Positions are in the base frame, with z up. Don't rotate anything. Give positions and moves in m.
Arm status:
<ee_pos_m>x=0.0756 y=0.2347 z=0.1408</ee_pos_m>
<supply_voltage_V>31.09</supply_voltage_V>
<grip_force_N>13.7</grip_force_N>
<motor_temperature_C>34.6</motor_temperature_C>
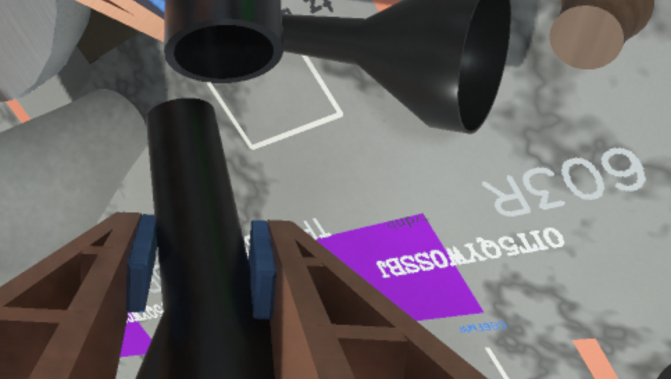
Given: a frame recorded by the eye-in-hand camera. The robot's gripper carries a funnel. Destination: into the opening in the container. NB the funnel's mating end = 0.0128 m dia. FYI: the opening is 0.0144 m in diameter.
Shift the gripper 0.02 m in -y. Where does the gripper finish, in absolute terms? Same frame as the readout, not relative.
x=0.0756 y=0.2147 z=0.1408

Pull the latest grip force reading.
13.7 N
